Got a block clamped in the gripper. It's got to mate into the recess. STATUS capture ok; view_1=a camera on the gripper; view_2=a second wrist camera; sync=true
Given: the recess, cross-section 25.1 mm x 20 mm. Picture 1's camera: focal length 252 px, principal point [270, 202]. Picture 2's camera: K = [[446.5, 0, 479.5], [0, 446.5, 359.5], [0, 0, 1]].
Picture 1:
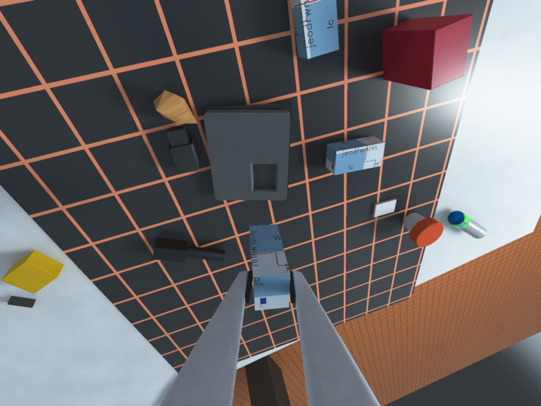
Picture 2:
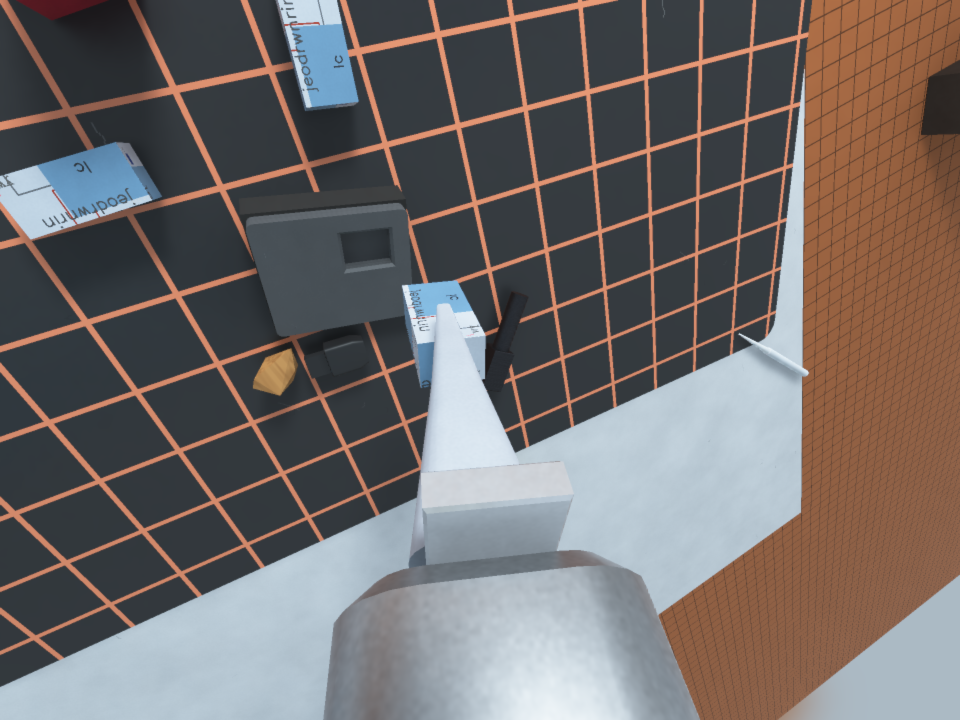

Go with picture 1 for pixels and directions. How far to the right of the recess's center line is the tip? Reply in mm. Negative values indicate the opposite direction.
1.5

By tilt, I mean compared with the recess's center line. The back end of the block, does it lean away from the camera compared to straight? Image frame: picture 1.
No

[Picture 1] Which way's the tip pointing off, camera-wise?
Away from the camera.

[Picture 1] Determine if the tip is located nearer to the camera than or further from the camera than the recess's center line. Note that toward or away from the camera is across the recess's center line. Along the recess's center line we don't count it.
further

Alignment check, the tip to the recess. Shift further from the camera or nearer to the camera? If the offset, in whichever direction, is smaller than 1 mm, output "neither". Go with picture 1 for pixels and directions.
nearer

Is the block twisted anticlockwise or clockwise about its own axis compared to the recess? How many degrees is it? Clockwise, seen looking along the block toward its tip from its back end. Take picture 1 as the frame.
0°

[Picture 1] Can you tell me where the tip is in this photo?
[263, 239]

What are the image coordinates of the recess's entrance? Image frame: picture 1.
[264, 178]

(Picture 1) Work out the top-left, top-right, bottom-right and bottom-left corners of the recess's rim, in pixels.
[252, 164], [276, 164], [275, 190], [253, 190]

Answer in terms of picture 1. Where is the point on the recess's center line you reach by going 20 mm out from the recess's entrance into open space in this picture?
[263, 189]

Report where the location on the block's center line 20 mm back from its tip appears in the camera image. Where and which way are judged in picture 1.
[266, 257]

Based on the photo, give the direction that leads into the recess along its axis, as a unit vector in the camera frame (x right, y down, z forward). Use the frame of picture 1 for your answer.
[0.00, -0.55, 0.83]

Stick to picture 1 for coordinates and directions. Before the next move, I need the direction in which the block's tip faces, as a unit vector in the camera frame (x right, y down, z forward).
[-0.11, -0.44, 0.89]

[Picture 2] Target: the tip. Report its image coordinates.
[430, 302]

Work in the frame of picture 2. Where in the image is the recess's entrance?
[367, 250]

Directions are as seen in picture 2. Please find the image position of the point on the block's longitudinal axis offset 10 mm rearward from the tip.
[434, 312]

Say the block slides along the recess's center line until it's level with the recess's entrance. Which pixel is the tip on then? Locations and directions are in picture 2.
[399, 245]

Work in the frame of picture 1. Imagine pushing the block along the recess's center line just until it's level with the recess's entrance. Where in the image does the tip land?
[265, 194]
